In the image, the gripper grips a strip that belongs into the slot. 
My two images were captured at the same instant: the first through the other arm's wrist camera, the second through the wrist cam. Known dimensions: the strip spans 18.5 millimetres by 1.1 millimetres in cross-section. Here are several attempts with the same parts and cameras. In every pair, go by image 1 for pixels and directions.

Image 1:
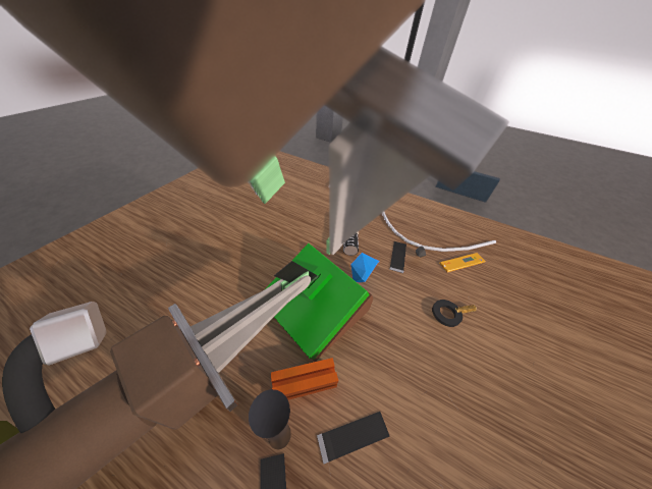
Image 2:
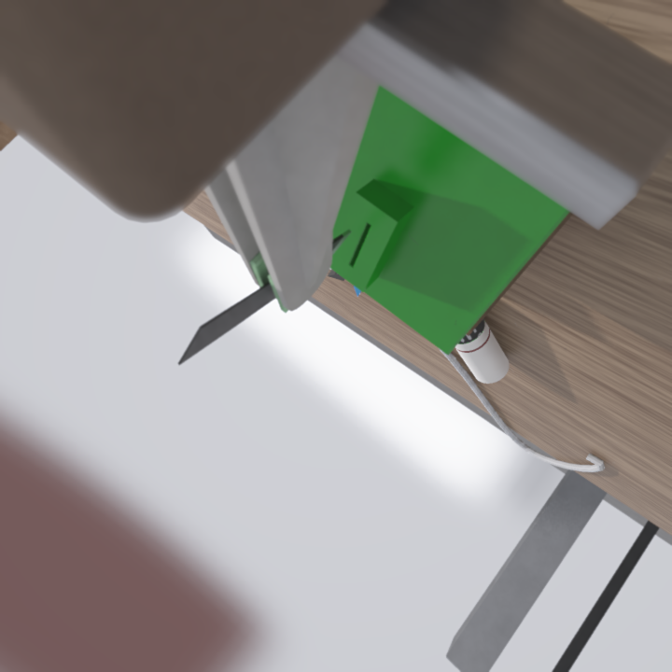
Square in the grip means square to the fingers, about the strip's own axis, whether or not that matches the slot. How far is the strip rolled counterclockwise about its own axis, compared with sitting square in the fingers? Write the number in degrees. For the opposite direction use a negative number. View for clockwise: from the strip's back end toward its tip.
-13

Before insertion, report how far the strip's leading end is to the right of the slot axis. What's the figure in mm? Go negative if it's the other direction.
0.3

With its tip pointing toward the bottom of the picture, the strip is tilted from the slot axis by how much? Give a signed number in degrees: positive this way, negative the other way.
-6

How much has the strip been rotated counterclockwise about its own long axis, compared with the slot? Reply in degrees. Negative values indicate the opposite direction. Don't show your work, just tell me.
-12
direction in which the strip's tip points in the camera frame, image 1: [0.33, 0.32, 0.89]
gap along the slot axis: 10.4 mm

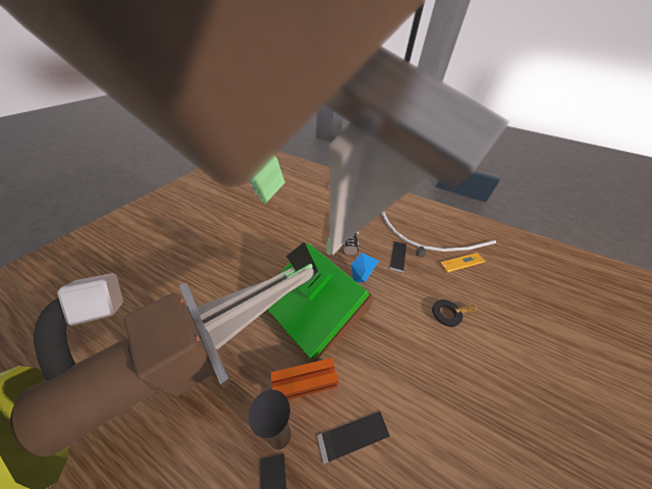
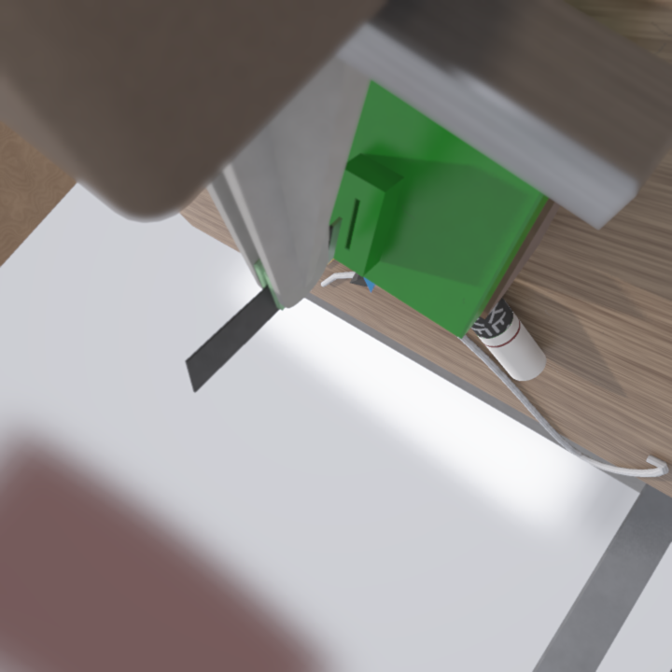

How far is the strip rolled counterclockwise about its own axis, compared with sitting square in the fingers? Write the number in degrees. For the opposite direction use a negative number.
2

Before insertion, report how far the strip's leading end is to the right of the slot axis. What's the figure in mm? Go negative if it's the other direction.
0.1

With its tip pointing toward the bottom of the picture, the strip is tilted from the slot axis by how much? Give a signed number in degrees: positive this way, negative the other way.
6

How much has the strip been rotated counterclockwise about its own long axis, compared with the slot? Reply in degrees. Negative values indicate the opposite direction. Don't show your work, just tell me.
-6
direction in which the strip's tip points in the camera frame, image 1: [0.18, 0.52, 0.83]
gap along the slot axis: 8.1 mm

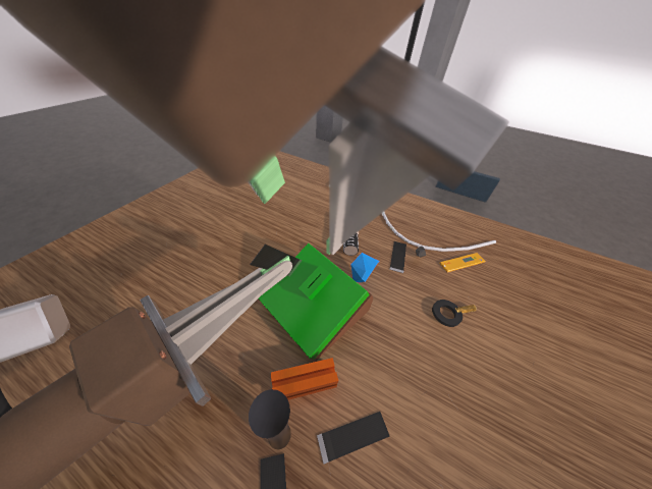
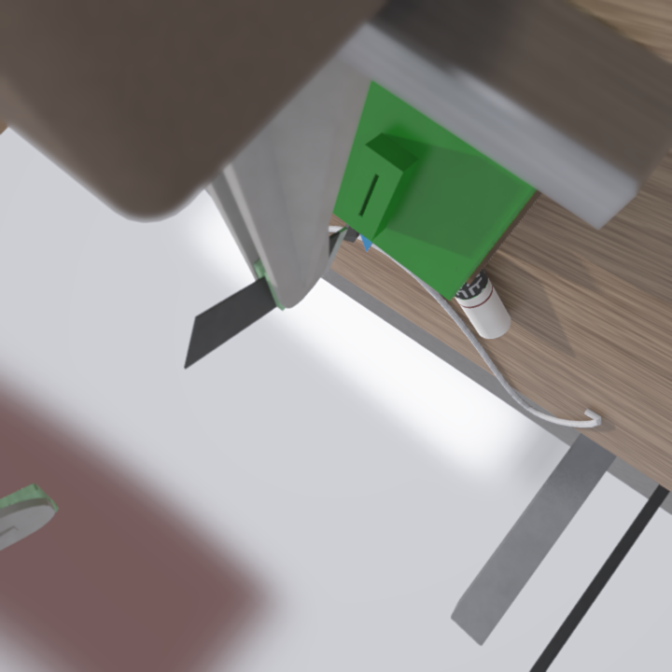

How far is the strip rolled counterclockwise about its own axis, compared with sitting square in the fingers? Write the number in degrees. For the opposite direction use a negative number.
0

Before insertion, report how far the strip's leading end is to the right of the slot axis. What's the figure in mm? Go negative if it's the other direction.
-8.3

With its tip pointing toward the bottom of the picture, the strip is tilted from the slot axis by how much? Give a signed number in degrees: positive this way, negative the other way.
-9

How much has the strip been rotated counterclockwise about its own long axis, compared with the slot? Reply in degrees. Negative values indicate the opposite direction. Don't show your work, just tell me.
1
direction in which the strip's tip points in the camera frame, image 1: [0.36, 0.26, 0.89]
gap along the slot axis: 31.4 mm
